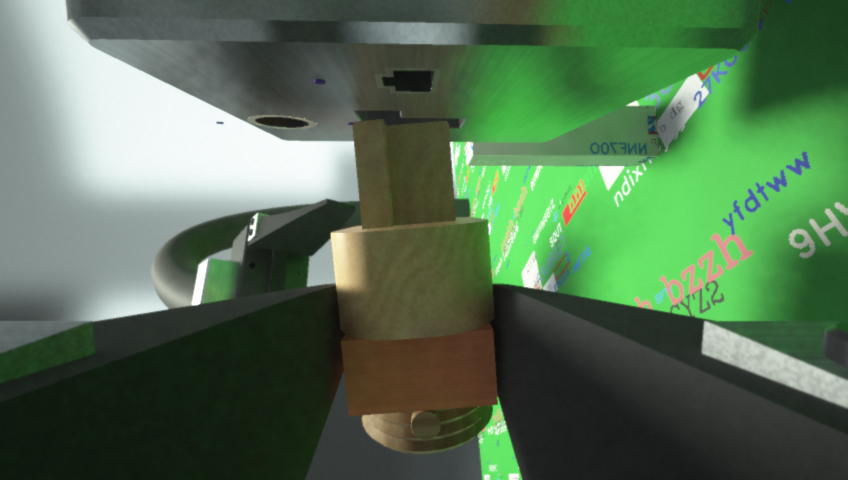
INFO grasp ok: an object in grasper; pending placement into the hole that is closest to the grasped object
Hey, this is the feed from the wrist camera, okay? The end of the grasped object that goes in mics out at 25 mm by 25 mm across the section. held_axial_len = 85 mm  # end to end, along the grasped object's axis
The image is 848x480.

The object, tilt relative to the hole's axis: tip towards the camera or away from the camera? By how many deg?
1° away
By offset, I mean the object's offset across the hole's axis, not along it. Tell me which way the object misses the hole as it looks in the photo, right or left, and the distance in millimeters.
Left, 2.4 millimeters
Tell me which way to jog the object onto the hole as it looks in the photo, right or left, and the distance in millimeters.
Right, 2.4 millimeters
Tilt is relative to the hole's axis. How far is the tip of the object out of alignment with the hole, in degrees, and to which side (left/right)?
5 degrees, left
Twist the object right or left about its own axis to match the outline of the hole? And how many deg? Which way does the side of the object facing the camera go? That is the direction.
2° right
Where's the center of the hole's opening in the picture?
[412, 123]
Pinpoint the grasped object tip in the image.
[403, 127]
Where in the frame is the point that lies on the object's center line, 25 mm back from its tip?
[411, 215]
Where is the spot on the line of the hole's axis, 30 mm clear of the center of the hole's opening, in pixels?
[412, 228]
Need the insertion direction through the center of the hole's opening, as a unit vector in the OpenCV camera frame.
[0.00, -0.99, -0.11]
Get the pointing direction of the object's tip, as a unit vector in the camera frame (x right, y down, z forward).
[-0.08, -0.99, -0.09]
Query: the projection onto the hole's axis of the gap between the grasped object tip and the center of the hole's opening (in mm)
1.2
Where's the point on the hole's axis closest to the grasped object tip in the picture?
[412, 127]
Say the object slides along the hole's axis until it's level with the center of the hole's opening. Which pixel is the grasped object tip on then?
[403, 123]
